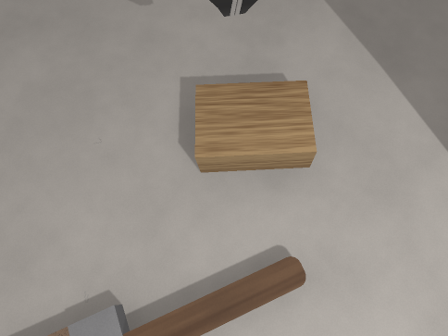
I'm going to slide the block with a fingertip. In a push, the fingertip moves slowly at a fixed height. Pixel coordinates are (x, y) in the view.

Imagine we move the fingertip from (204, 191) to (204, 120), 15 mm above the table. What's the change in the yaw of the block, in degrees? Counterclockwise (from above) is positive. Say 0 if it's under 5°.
-33
